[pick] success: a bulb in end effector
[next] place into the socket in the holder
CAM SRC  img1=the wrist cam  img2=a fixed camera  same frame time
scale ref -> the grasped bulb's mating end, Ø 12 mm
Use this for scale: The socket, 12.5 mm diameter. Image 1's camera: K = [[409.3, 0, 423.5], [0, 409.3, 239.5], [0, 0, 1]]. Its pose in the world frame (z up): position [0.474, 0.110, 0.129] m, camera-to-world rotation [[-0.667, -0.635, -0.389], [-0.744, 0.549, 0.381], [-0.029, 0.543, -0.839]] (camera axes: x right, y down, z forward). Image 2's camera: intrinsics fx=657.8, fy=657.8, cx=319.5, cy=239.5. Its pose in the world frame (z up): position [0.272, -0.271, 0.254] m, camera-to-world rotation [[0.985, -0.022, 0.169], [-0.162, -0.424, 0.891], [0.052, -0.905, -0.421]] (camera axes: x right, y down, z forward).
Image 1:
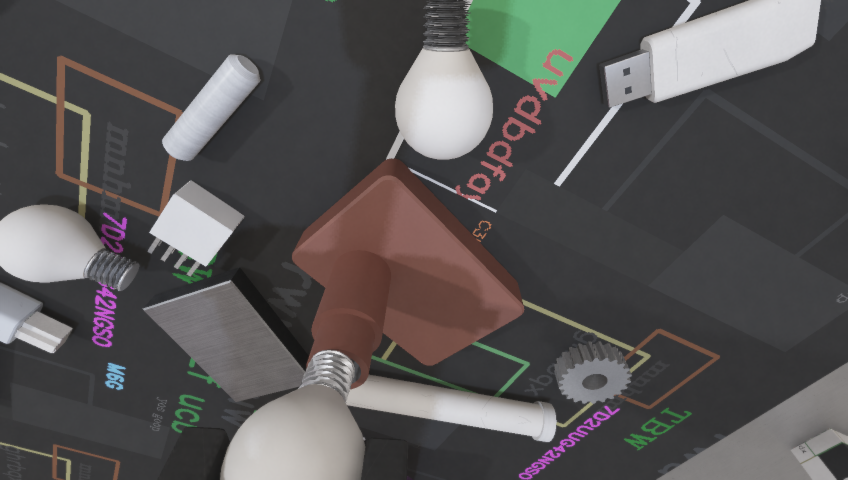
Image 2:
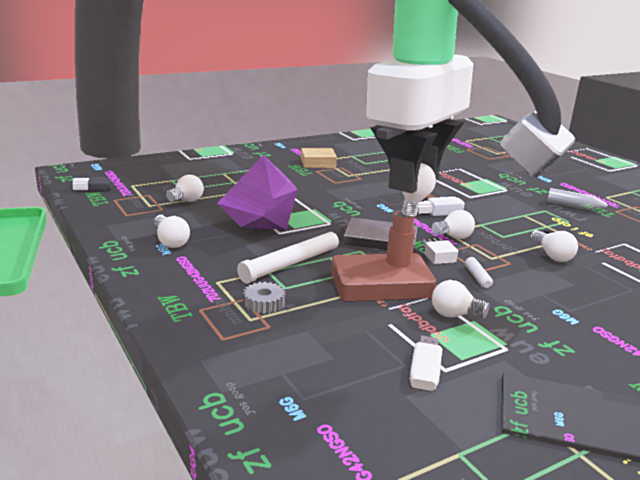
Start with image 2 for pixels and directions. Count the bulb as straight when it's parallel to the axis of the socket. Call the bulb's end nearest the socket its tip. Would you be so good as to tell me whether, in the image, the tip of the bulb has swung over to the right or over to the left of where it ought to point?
It has swung 7° over to the left.
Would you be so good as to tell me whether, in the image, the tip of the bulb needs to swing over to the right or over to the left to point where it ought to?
It needs to swing 7° over to the right.
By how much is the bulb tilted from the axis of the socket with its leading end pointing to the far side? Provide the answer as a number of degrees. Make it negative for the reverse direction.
1
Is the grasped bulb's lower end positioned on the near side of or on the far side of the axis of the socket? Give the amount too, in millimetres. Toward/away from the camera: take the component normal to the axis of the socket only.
1 mm to the near side
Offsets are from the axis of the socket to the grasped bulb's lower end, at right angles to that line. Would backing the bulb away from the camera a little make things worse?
No
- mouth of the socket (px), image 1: (337, 370)
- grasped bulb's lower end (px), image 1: (332, 366)
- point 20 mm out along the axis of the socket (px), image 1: (319, 442)
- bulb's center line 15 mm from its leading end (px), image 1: (315, 414)
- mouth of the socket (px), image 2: (404, 214)
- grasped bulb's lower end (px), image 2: (408, 213)
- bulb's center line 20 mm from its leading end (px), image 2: (414, 190)
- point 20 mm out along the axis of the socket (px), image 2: (406, 190)
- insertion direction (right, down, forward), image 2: [-0.05, 0.91, 0.42]
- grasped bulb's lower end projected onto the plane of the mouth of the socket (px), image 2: (408, 215)
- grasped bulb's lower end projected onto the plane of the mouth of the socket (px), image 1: (334, 360)
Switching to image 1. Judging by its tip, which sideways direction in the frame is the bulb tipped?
Right
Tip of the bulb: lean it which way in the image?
Left
